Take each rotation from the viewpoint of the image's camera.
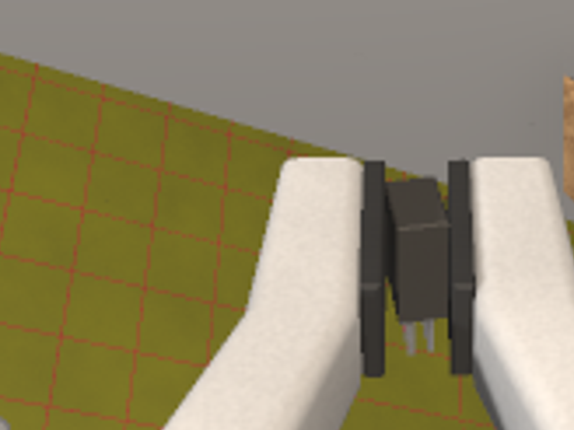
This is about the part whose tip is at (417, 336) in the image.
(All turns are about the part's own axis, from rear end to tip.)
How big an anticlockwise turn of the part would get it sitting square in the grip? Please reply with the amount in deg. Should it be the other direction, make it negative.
-10
